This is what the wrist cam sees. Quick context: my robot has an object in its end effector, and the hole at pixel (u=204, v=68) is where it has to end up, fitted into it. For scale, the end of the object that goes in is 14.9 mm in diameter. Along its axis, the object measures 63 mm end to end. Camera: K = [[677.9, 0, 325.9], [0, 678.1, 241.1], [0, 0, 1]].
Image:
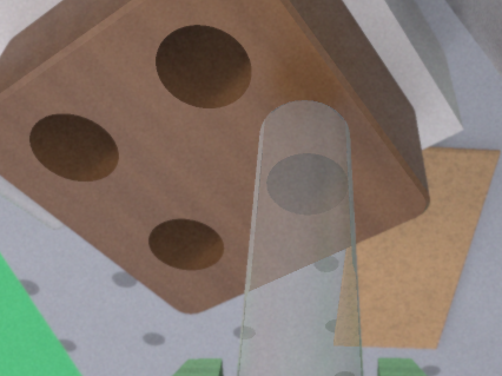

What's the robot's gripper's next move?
Shift the object 17.5 mm left and 5.6 mm toward the camera. Then slide it straight in.
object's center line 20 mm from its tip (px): [303, 219]
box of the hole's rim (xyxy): [155, 25, 251, 108]
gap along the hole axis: 6.6 mm
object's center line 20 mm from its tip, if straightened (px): [303, 219]
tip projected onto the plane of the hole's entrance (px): [305, 111]
